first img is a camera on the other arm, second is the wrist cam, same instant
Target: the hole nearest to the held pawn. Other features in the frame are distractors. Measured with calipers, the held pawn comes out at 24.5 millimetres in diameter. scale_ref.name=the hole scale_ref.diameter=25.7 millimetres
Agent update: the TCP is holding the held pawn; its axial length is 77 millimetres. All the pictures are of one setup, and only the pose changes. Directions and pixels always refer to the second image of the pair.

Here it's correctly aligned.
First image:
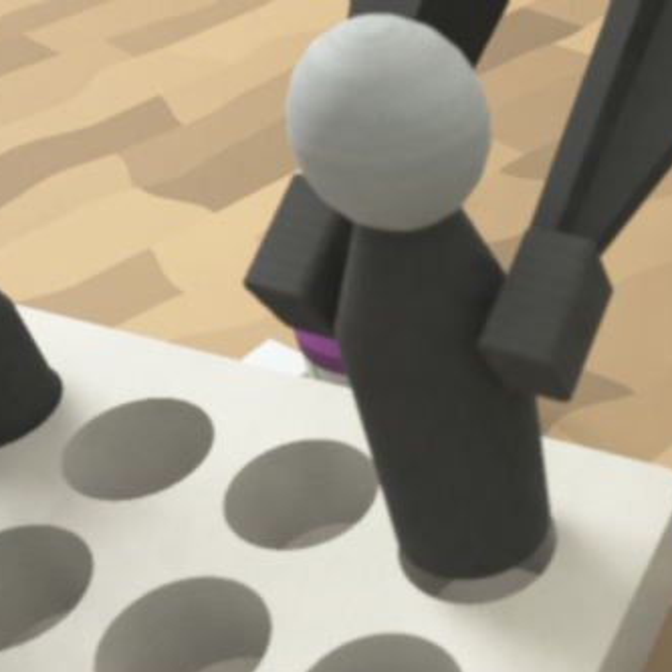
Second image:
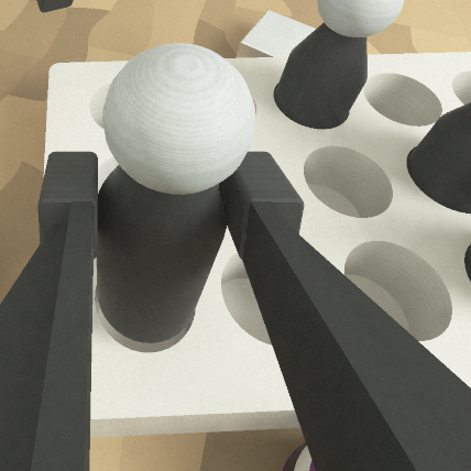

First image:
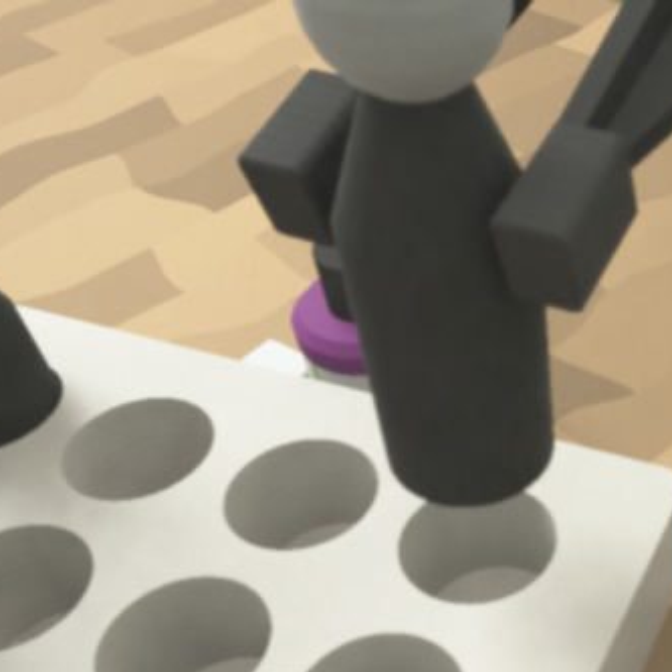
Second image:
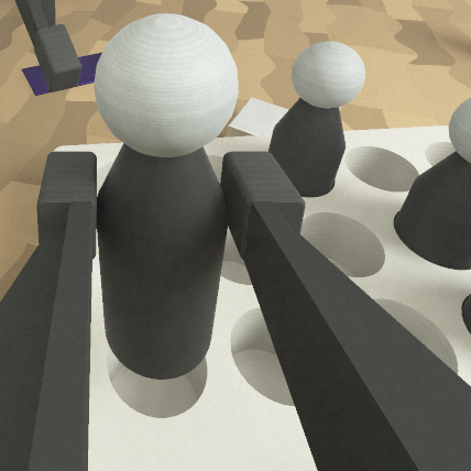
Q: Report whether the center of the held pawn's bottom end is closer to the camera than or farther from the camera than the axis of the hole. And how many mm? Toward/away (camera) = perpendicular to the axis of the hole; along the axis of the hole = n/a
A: closer, 1.9 mm

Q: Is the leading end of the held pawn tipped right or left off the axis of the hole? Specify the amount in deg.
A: right, 2°

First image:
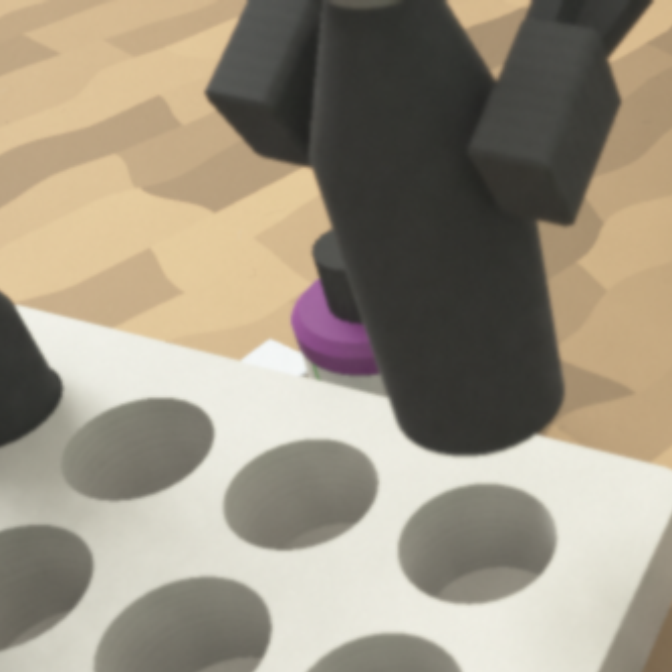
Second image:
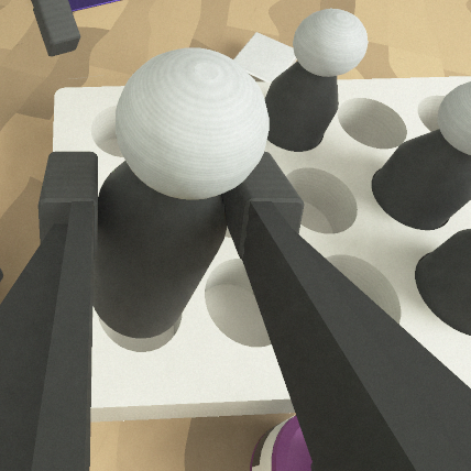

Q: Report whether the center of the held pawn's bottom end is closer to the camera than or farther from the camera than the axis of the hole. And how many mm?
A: closer, 4.7 mm

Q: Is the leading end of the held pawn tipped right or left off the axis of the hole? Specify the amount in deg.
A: left, 3°

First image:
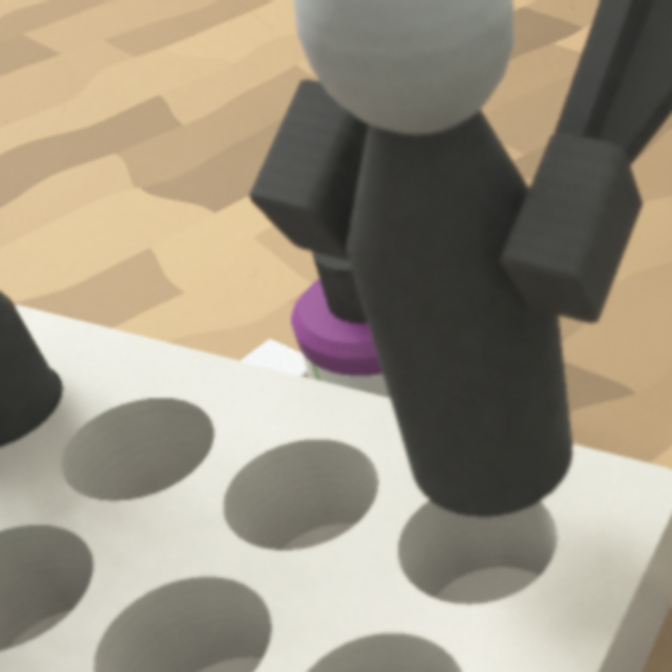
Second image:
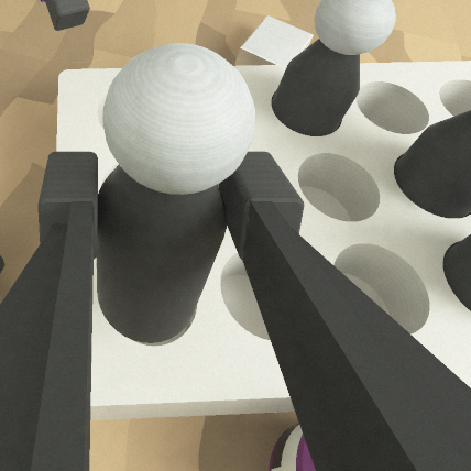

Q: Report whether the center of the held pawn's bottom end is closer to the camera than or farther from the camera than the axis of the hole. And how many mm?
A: closer, 4.8 mm

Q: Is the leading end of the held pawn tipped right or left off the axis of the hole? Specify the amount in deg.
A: right, 1°
